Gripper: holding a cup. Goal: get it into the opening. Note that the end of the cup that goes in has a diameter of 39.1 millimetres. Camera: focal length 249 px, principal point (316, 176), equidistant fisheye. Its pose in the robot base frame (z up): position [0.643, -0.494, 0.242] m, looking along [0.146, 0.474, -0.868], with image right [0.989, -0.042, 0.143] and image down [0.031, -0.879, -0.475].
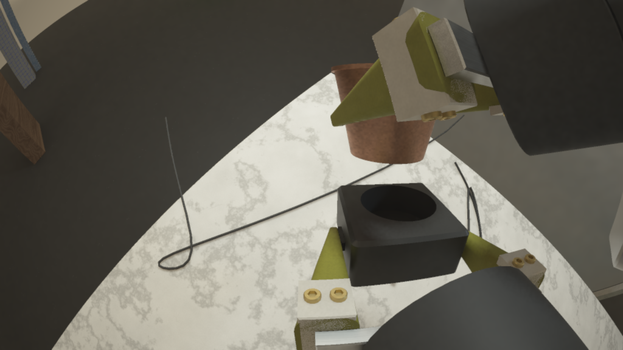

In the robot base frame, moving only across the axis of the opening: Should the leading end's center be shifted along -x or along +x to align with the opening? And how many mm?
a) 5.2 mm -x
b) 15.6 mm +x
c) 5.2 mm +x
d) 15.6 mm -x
c

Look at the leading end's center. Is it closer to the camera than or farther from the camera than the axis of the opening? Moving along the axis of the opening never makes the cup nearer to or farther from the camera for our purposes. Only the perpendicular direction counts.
Farther

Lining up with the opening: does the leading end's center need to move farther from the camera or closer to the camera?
Closer

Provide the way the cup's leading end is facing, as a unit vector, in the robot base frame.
[0.09, -0.66, -0.74]

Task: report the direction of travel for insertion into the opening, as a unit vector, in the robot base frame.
[0.10, -0.64, -0.76]

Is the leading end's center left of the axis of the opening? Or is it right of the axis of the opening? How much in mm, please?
8.9 mm left

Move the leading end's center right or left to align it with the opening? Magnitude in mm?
8.9 mm right

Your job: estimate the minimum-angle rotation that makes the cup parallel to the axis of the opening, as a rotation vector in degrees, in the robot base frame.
[2, 0, 0]

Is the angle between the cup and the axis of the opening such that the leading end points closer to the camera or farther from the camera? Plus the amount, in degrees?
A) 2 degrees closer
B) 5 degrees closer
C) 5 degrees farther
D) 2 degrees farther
A

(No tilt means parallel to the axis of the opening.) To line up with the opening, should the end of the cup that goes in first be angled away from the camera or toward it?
away
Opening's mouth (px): (398, 200)
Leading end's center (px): (387, 153)
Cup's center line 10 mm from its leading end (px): (388, 134)
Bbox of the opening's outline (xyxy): [360, 185, 436, 221]
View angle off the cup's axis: 76 degrees
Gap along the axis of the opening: 23.8 mm
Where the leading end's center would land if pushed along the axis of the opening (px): (383, 194)
